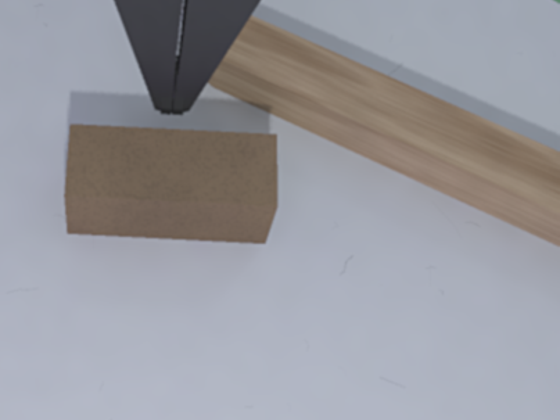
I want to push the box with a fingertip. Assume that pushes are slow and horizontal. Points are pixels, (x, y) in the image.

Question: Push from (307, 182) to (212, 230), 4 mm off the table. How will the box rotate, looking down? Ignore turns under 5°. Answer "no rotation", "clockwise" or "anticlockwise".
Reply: clockwise
